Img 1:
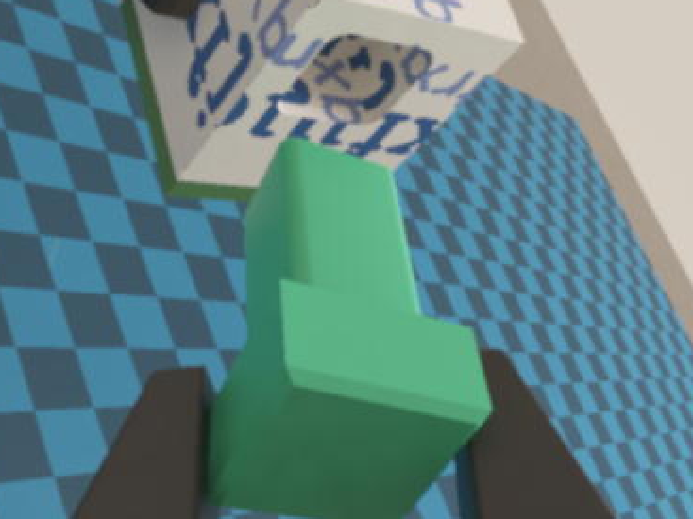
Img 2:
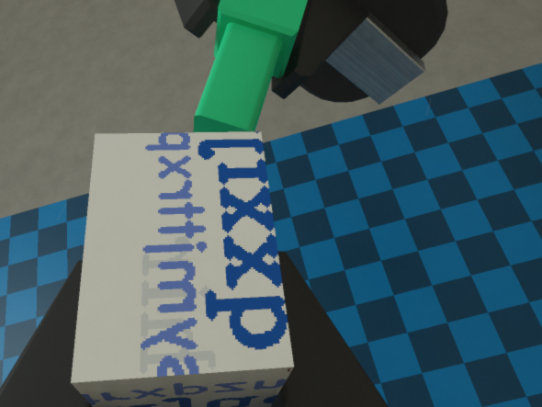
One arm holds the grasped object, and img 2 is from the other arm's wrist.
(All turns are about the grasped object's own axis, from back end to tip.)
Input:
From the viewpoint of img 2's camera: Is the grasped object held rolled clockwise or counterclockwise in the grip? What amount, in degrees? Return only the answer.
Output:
Counterclockwise, 26.5 degrees
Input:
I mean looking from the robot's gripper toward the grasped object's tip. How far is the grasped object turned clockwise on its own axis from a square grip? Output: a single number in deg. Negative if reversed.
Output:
+26.5
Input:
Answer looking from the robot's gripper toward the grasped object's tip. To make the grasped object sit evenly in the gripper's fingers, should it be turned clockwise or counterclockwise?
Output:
Counterclockwise
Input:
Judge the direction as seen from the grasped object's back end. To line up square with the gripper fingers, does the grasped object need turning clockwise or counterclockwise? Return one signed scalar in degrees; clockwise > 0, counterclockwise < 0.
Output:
-26.5
